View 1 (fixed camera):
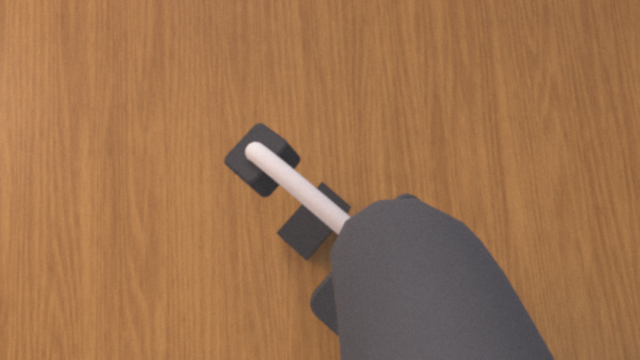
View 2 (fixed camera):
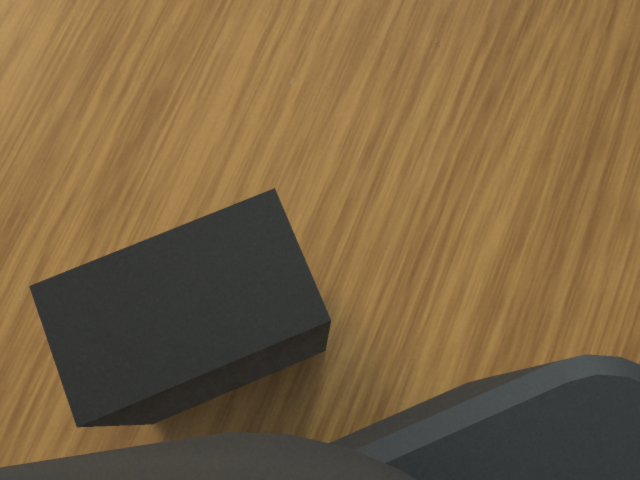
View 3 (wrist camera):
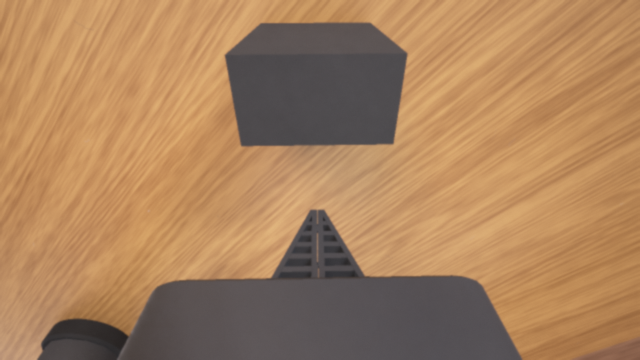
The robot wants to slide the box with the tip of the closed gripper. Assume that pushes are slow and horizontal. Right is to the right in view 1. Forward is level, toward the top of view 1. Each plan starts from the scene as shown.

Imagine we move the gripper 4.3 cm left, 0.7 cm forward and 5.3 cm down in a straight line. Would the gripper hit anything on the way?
Yes.

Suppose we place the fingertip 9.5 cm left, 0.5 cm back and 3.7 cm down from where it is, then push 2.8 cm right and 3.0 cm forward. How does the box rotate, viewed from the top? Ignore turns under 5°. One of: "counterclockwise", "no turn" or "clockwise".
no turn

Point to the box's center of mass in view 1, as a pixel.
(314, 223)

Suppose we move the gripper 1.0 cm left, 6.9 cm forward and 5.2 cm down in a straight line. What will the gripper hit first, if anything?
The box

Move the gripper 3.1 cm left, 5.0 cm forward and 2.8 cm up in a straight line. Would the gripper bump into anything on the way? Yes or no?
No
